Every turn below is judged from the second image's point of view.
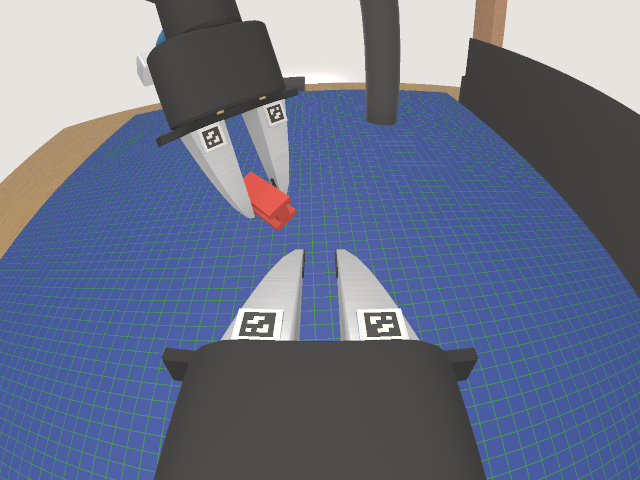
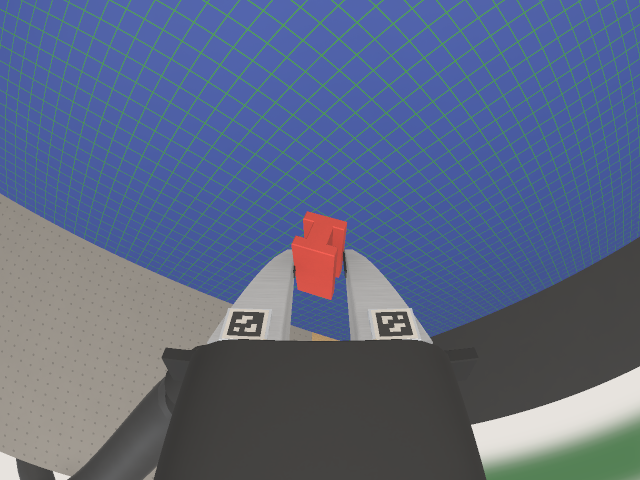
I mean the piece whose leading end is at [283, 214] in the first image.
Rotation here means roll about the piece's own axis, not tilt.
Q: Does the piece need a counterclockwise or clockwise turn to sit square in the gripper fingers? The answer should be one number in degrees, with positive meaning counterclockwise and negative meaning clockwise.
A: 19

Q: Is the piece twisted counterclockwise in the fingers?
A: no

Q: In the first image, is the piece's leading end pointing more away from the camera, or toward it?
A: toward
